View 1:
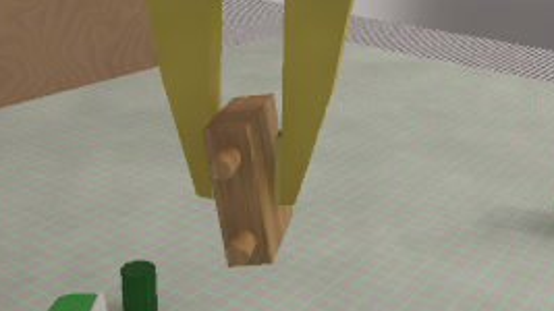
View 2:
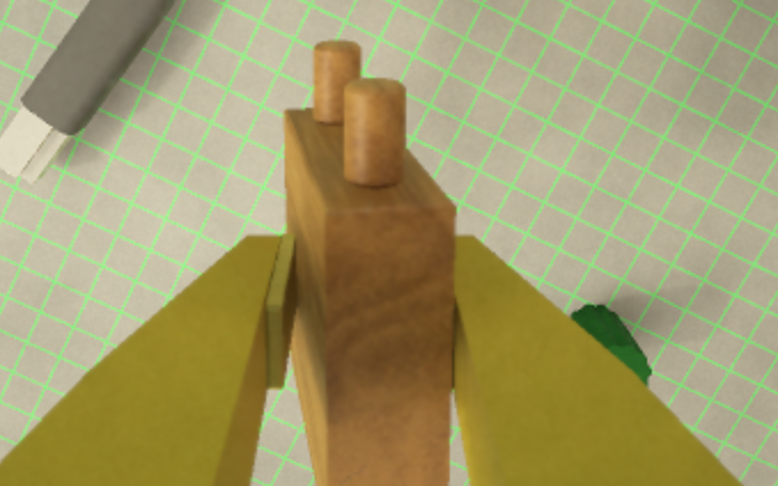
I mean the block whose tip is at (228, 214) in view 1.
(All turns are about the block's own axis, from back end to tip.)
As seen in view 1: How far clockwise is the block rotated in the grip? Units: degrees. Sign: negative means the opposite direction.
-11
